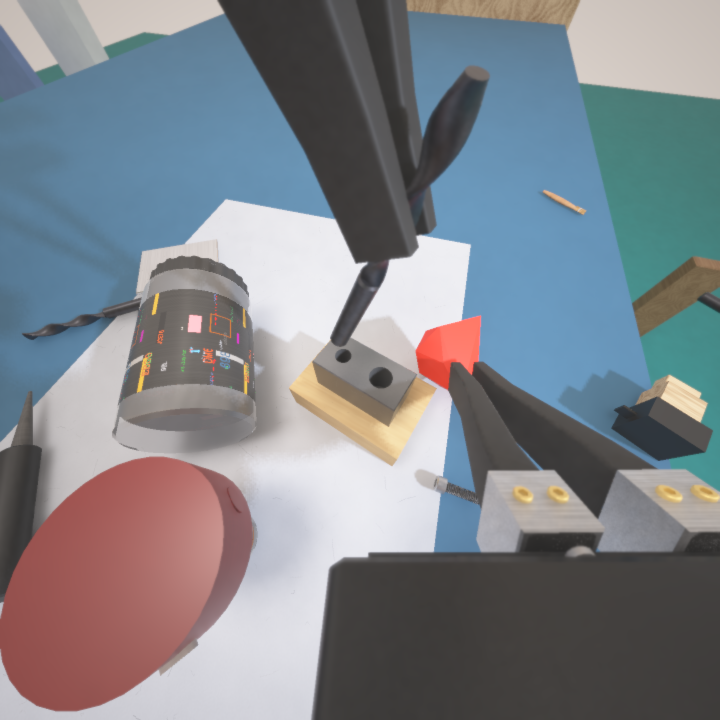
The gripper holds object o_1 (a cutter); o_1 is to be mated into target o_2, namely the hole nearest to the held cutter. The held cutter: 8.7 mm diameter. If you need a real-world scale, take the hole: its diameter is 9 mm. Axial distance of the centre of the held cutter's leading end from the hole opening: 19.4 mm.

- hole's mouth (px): (343, 355)
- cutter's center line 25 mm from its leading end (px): (353, 310)
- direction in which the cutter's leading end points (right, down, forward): [-0.31, 0.40, 0.86]
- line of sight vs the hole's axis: 31°
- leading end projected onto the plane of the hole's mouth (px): (340, 359)
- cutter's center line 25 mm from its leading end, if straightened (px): (335, 304)
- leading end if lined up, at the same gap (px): (341, 335)

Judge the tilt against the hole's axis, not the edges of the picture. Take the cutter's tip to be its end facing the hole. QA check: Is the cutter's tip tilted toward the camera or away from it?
The tip is tilted 7° away from the camera.

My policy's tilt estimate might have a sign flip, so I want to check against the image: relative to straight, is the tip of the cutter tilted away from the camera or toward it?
The tip is tilted away from the camera.

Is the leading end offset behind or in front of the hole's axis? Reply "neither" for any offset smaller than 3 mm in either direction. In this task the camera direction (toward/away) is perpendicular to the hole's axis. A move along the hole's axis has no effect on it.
neither

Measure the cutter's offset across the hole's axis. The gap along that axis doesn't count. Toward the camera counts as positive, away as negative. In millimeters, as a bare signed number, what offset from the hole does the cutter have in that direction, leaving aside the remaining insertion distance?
2

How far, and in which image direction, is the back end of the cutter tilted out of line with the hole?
17° to the right
